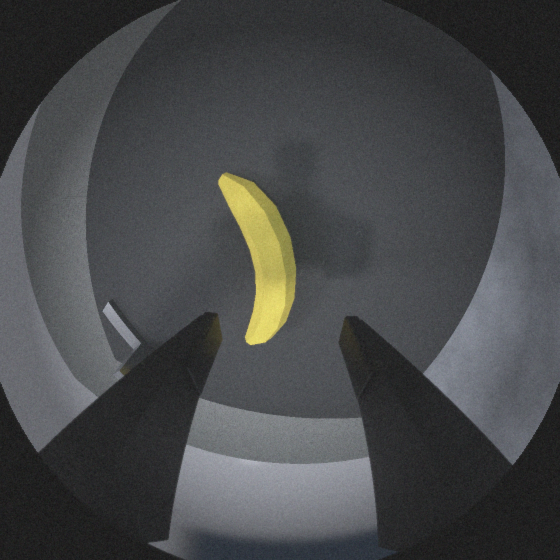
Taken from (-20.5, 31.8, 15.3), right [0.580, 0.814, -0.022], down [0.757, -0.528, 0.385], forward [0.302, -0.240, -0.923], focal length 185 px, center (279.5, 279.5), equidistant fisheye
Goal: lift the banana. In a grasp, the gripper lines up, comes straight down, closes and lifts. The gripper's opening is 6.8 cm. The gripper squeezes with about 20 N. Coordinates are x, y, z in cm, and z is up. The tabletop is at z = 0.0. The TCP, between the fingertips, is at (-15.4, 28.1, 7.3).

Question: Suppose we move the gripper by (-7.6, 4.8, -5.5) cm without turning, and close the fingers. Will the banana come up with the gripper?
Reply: No.

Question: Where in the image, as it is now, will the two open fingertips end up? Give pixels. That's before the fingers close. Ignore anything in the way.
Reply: (228, 172) and (323, 173)

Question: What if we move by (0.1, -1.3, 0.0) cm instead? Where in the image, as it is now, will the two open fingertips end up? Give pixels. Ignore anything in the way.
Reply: (207, 337) and (321, 342)

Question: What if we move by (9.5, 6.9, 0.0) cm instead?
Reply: (385, 364) and (443, 352)

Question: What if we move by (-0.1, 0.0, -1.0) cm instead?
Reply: (224, 316) and (336, 319)

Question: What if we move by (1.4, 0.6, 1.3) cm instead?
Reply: (240, 354) and (365, 353)

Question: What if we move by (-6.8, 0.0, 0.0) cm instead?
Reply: (144, 234) and (268, 227)

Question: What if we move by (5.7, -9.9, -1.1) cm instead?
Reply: (200, 395) and (266, 404)

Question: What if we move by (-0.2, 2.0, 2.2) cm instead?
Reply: (233, 335) and (387, 334)
